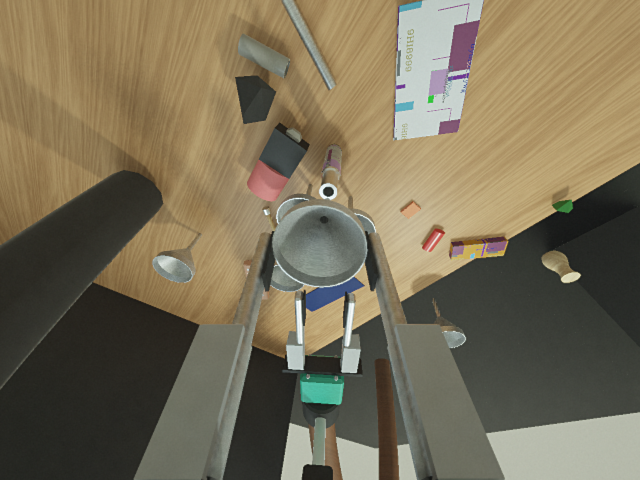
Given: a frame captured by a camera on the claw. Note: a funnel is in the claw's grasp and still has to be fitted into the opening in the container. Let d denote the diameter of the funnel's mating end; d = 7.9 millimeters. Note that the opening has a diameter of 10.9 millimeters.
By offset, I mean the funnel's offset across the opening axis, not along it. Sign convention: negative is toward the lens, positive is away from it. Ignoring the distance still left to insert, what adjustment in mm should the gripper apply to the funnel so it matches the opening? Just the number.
-4.1
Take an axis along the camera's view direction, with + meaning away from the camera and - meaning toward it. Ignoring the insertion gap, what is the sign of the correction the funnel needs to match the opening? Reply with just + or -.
-
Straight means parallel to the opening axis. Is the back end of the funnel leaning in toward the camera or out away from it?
toward
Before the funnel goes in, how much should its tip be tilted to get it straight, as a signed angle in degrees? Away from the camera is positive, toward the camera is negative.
-10°
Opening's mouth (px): (328,191)
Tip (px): (327,201)
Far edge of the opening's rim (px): (327,197)
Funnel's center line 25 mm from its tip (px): (325,211)
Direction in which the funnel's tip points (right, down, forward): [0.08, -0.51, 0.86]
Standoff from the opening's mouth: 9.8 mm
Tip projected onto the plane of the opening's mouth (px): (328,195)
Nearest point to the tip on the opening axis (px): (327,197)
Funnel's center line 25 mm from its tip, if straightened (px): (325,216)
